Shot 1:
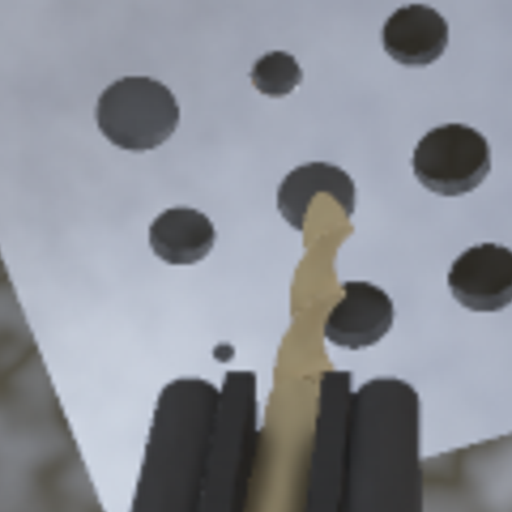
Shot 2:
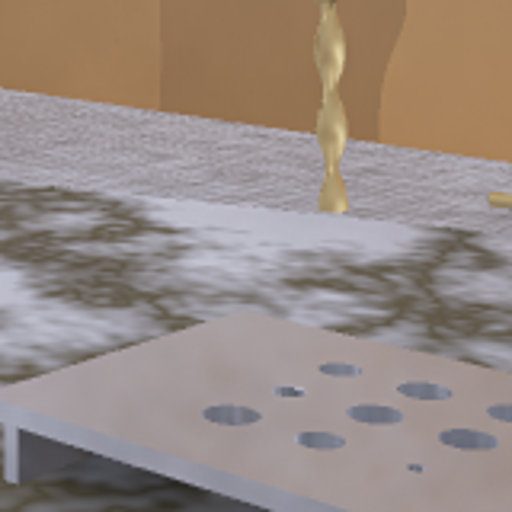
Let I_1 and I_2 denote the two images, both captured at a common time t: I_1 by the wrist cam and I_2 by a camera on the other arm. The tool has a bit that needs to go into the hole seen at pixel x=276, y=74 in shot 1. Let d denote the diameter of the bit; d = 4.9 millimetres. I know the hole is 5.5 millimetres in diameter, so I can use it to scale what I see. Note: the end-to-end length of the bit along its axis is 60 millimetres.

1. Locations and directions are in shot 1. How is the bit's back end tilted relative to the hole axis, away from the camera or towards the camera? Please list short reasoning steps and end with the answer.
Leading end at (332, 211)
30 mm back along its center line: (302, 381)
If it were straight, that would be at (339, 391)
The difference has a component of 10.0 px towards the camera
At about 10.85 px/mm, that's 10.0 / 10.85 = 0.9 mm
Its back end leans asin(0.9 / 30) = 2° that way, so its leading end points away from the camera
=> towards
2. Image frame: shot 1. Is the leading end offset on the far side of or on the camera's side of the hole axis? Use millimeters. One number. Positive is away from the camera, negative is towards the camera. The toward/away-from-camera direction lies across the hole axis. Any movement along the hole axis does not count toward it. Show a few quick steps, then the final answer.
Shot 1: leading end at (332, 211), hole at (276, 74)
Shot 2: leading end at (333, 210), hole at (288, 391)
Let g be the gap along the axis, d the offset away from shot 1's camera, and s the offset to the right in shot 1
s ≈ 5.7 mm
In shot 1 it looks 13.0 mm out along the axis: 0.4 g + 0.92 d - 0.03 s = 13.0
In shot 2 it looks 29.3 mm out along the axis: 0.95 g - 0.23 d + 0.21 s = 29.3
Solving: g = 29.9 mm, d = 1.3 mm
=> 1.3
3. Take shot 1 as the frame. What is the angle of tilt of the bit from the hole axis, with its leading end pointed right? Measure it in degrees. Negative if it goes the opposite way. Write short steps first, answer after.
Leading end at (332, 211)
30 mm back along its center line: (302, 381)
If it were straight, that would be at (339, 391)
The difference has a component of 37.2 px left
At about 12.63 px/mm, that's 37.2 / 12.63 = 2.9 mm
Its back end leans asin(2.9 / 30) = 6° that way, so its leading end points right
=> 6
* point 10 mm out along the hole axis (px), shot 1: (275, 112)
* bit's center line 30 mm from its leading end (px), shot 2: (329, 19)
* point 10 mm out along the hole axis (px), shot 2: (292, 332)
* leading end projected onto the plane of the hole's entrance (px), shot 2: (320, 388)
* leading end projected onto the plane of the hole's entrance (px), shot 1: (326, 85)
